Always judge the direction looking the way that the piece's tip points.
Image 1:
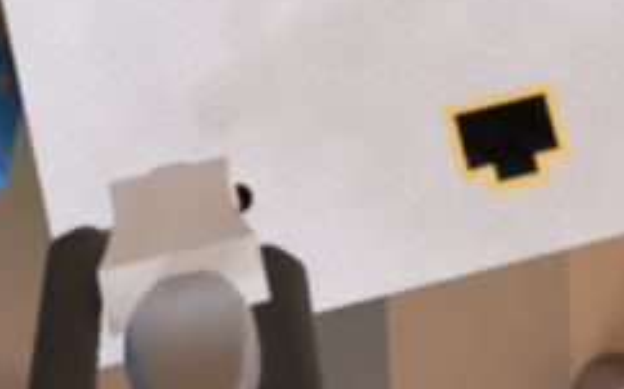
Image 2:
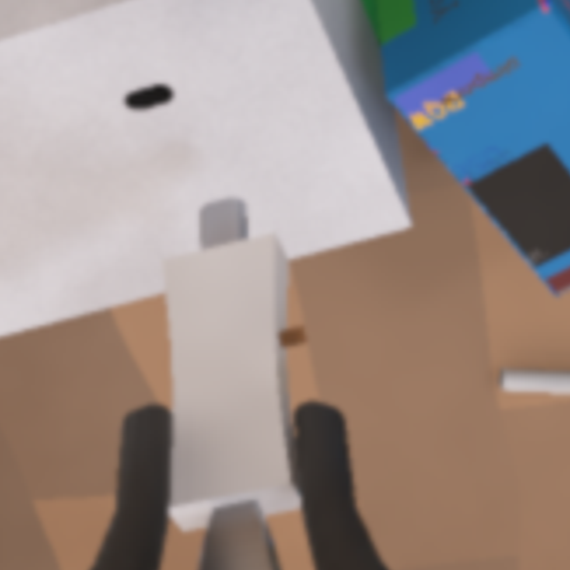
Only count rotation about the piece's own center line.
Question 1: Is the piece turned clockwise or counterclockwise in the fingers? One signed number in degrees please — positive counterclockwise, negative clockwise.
18
